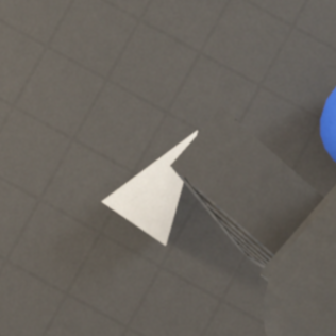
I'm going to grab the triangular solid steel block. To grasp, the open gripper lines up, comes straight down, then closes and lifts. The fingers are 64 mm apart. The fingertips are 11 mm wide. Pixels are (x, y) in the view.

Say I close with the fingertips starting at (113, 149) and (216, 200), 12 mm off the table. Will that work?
Yes
